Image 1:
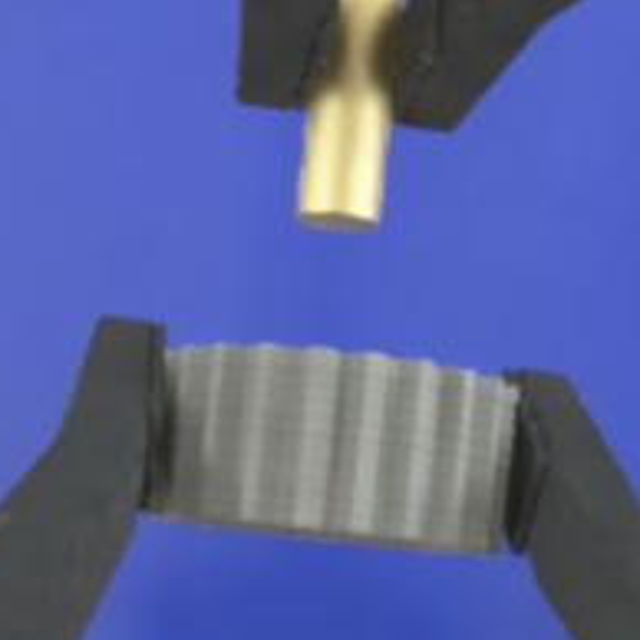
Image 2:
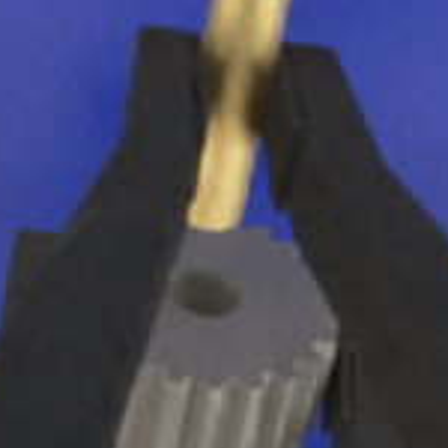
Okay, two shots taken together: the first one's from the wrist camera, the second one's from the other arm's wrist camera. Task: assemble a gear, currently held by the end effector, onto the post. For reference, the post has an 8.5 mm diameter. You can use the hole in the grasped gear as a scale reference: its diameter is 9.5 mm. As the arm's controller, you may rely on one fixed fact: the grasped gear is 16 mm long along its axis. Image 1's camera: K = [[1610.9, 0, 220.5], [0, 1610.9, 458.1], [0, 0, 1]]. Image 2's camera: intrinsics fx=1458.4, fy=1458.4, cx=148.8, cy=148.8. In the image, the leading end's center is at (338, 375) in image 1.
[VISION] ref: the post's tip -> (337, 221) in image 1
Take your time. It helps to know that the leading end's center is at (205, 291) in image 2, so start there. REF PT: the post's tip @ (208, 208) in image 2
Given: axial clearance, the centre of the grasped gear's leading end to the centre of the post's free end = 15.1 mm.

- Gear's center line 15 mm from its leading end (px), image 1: (322, 522)
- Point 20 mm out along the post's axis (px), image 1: (315, 417)
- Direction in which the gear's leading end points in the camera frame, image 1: [0.11, -0.99, 0.08]
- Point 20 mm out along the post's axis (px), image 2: (183, 331)
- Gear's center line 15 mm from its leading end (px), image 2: (188, 376)
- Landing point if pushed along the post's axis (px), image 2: (224, 197)
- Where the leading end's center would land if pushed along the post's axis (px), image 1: (354, 229)
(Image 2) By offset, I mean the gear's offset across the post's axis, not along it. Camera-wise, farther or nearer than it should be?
Farther
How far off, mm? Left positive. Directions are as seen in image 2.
-2 mm
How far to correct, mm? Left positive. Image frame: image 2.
2 mm
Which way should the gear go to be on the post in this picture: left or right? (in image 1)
left
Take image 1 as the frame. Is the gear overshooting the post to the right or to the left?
right
